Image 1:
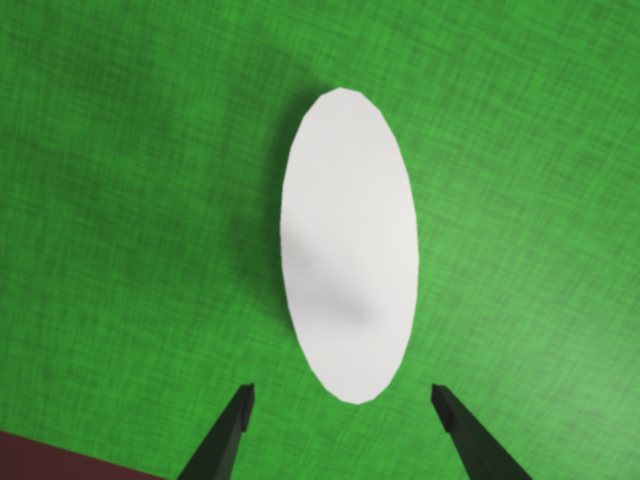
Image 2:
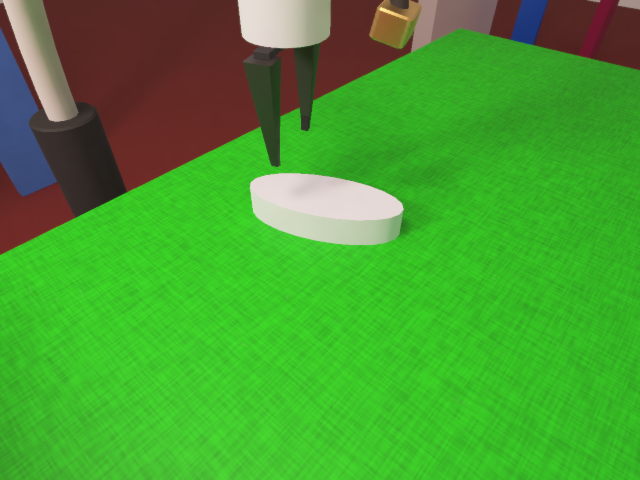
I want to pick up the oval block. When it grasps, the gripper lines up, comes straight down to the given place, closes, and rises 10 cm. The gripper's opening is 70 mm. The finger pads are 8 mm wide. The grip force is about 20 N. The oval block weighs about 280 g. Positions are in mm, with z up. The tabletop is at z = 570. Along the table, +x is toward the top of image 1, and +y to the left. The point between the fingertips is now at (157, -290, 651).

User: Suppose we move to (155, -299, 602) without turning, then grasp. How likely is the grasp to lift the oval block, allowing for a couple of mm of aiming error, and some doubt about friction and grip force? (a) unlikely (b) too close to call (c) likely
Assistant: b

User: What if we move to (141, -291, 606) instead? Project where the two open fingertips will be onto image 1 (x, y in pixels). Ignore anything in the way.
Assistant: (274, 360) and (403, 360)

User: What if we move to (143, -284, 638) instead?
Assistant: (249, 399) and (406, 400)
